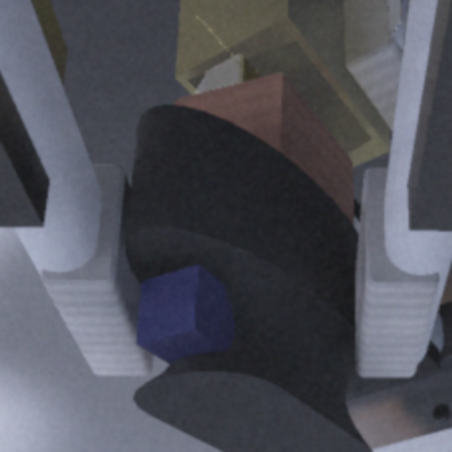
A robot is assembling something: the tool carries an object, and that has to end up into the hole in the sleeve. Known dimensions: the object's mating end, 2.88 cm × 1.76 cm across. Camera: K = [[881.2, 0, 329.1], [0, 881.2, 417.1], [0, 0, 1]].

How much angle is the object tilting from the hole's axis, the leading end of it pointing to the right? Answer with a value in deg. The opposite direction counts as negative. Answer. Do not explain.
1

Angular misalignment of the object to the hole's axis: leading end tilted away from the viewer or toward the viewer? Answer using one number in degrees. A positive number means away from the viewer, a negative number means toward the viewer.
-5

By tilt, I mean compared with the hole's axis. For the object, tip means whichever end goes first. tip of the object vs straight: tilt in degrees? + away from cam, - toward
-5°

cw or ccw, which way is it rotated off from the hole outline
cw

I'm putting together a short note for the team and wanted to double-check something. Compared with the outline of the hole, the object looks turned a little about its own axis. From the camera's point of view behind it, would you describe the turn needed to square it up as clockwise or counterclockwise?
Counterclockwise
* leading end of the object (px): (272, 133)
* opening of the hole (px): (288, 116)
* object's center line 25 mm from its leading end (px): (268, 267)
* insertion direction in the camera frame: [-0.03, -0.90, 0.44]
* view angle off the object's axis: 51 degrees
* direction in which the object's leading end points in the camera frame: [0.00, -0.93, 0.36]
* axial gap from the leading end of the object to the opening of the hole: 3.2 mm
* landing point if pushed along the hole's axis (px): (272, 118)
